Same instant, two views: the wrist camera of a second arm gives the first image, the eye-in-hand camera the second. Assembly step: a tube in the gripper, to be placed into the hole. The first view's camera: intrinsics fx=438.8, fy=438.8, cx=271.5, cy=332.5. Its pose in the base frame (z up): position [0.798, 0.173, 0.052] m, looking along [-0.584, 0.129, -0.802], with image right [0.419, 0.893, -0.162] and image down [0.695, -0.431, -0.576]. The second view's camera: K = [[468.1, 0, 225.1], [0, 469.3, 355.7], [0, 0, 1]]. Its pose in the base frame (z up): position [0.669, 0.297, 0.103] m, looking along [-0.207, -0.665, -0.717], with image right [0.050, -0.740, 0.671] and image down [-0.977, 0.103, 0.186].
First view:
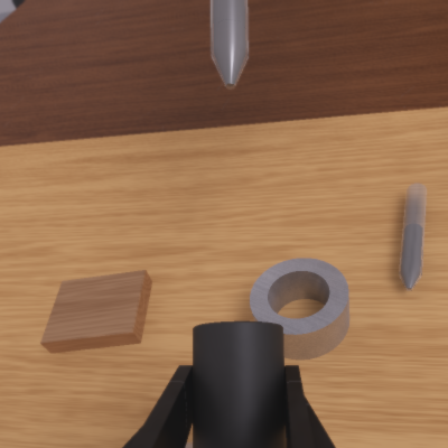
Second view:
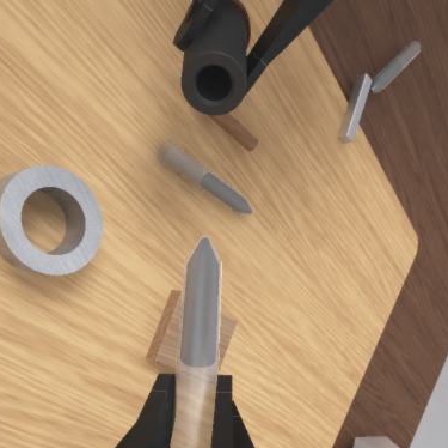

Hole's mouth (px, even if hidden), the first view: (238, 327)
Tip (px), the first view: (230, 86)
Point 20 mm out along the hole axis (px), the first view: (237, 251)
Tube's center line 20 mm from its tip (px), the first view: (229, 20)
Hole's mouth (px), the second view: (213, 86)
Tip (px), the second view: (205, 238)
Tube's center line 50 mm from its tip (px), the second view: (195, 399)
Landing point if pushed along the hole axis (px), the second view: (213, 92)
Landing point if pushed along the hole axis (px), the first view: (232, 328)
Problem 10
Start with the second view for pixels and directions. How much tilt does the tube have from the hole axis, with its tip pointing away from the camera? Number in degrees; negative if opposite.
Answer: 0
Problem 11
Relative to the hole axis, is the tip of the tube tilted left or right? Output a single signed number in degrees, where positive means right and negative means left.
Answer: 0
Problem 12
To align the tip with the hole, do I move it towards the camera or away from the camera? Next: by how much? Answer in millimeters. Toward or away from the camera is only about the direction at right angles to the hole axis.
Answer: Towards, 2.4 mm
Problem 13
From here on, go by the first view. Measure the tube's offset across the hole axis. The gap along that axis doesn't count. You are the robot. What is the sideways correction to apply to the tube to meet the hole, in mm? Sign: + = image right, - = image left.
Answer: +1.4 mm
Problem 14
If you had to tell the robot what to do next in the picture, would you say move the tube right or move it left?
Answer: I'd say move it right.
